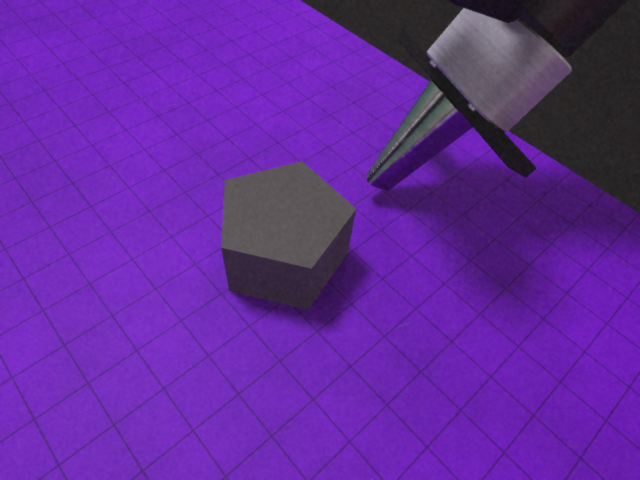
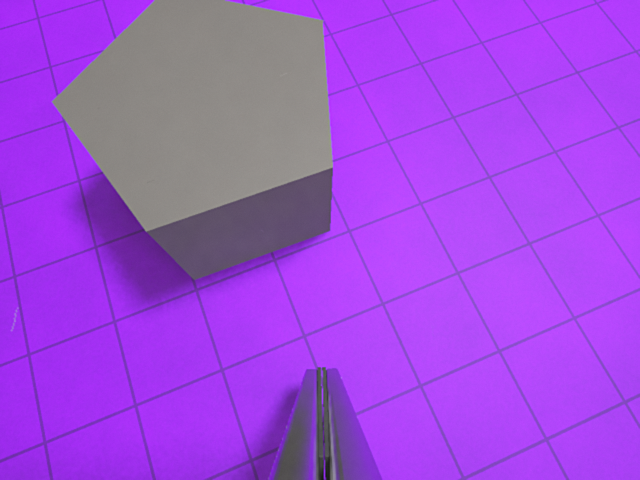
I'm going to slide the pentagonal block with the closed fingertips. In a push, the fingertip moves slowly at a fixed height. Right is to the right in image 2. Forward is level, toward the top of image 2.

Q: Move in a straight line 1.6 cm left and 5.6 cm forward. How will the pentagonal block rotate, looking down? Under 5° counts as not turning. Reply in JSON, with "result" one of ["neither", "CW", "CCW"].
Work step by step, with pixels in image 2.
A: The push goes from (322, 398) to (260, 171).
In image 2, it goes mostly up.
The center of mass is at (221, 139). Projected to the push's height, it's at (228, 158).
The push's line passes right of the center of mass.
Pushing up, right of the center of mass, turns it counterclockwise.
Answer: {"result": "CCW"}

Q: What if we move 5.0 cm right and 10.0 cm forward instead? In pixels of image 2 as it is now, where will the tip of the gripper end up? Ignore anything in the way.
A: (493, 35)

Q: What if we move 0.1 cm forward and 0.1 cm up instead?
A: (322, 392)

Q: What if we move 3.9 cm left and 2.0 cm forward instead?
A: (156, 305)
